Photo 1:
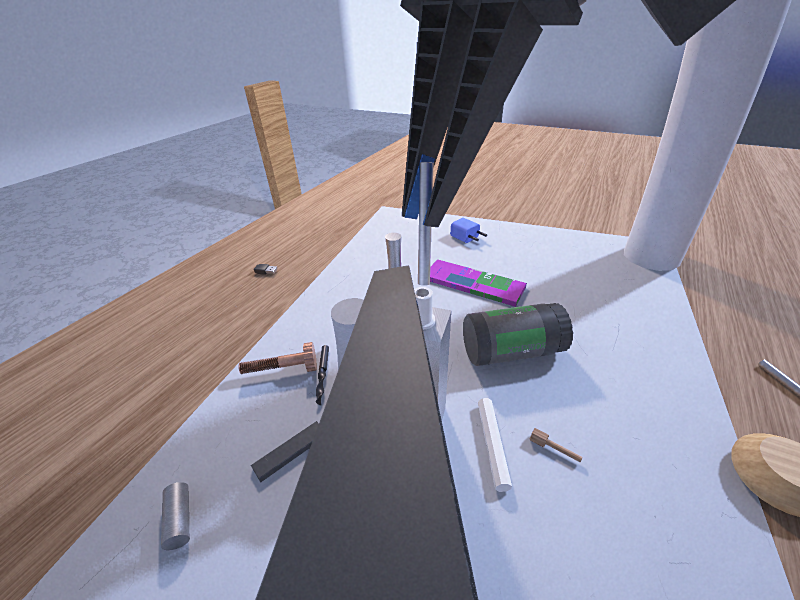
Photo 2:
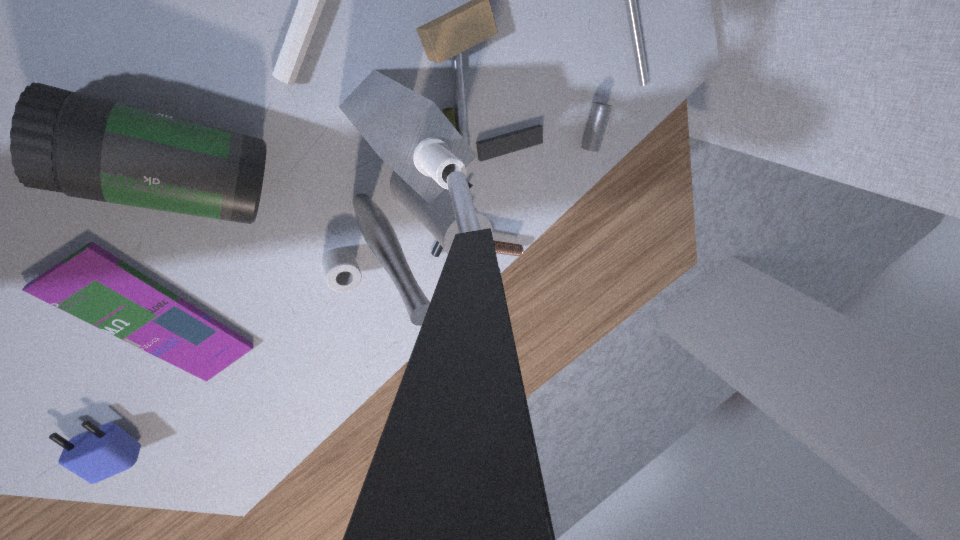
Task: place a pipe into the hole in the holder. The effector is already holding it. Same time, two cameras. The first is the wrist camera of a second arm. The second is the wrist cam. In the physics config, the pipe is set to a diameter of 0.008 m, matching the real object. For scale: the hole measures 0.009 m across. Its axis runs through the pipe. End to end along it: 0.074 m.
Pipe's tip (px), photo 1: (423, 283)
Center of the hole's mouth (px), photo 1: (422, 292)
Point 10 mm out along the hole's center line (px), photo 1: (422, 280)
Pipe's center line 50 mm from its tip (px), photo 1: (425, 204)
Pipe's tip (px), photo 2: (456, 179)
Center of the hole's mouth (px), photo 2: (451, 174)
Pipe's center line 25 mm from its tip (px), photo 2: (467, 221)
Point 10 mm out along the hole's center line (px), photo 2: (461, 182)
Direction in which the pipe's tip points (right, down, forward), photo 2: [-0.20, -0.76, 0.62]
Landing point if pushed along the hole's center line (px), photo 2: (449, 173)
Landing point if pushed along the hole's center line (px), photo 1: (423, 292)
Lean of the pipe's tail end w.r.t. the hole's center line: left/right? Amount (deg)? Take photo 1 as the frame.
Right, 1°
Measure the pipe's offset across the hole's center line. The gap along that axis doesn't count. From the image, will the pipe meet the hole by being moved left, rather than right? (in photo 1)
Yes
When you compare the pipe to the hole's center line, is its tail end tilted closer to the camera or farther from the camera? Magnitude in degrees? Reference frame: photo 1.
Farther, 21°
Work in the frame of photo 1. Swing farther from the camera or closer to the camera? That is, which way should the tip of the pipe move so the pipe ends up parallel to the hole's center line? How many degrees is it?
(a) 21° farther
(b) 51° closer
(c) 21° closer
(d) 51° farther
a
